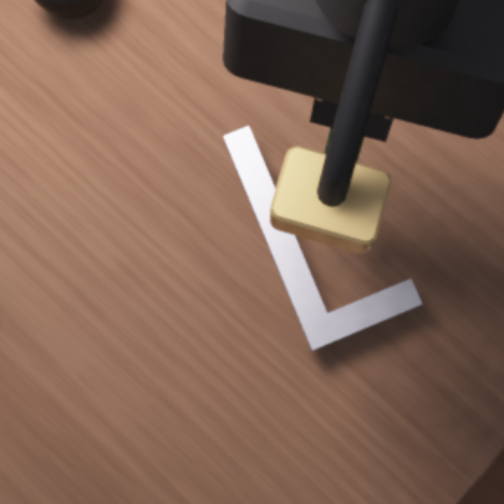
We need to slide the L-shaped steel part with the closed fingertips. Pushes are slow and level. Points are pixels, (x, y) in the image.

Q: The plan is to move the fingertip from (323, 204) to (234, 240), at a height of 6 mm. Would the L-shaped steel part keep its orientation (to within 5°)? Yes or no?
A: No
